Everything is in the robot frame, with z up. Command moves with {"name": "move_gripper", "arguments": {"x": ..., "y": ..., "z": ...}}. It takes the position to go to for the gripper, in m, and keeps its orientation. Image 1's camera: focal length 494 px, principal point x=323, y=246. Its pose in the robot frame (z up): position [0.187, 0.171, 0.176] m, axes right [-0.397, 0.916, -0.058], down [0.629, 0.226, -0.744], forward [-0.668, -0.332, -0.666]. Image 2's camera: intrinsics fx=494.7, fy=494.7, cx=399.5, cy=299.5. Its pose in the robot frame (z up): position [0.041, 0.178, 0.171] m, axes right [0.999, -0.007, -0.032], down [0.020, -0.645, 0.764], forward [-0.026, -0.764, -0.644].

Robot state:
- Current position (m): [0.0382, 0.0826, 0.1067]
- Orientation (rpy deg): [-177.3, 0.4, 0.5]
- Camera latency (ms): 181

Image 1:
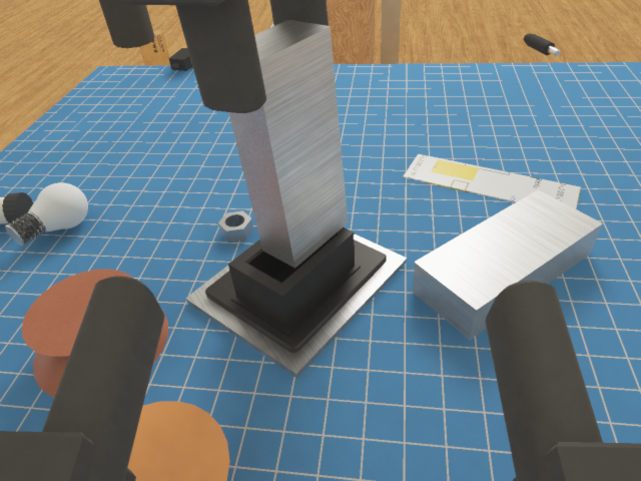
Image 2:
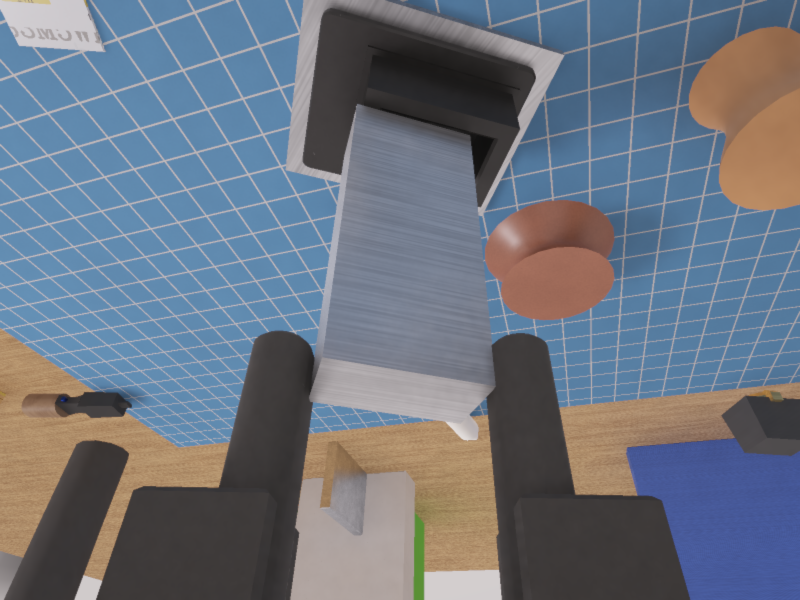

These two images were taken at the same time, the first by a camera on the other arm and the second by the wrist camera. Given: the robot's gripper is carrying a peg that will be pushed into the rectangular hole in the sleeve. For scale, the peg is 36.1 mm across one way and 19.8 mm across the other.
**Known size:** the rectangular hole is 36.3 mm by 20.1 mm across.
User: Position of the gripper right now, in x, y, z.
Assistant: [0.0382, 0.0826, 0.1067]
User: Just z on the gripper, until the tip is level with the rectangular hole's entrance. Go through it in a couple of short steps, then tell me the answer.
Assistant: Now at [0.0382, 0.0826, 0.1067]
Move by [0.0000, 0.0000, -0.0010]
x: 0.0382 + 0.0000 = 0.0382
y: 0.0826 + 0.0000 = 0.0826
z: 0.1067 - 0.0010 = 0.1057
=> {"name": "move_gripper", "arguments": {"x": 0.0382, "y": 0.0826, "z": 0.1057}}
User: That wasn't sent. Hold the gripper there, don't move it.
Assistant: {"name": "move_gripper", "arguments": {"x": 0.0382, "y": 0.0826, "z": 0.1067}}
